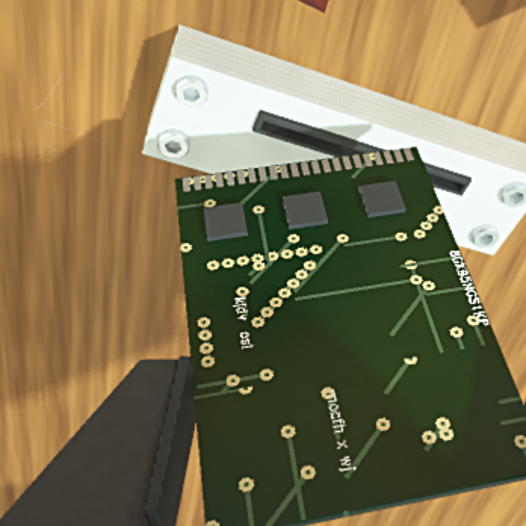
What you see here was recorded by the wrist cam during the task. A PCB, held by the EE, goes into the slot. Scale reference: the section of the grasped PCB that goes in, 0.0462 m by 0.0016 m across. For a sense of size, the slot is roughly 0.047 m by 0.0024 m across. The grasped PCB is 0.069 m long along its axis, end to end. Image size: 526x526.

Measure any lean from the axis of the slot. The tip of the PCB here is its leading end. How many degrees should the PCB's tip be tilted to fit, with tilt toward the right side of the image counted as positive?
8.9°
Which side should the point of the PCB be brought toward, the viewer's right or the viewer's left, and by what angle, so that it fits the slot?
The viewer's right, 8.9°
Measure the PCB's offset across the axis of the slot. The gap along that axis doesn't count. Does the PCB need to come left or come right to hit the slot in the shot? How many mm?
Right, 13.6 mm
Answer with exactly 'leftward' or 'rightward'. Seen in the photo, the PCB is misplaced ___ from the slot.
leftward
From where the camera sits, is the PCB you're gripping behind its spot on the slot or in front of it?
In front
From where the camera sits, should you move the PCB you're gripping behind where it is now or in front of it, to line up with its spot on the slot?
Behind
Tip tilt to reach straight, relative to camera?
3.9° away from the camera.
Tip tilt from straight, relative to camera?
3.9° toward the camera.
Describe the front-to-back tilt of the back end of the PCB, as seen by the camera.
Leaning away from the camera
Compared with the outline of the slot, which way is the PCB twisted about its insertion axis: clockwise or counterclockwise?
It's twisted counterclockwise.
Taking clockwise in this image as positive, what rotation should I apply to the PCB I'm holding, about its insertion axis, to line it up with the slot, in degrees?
+23.4°
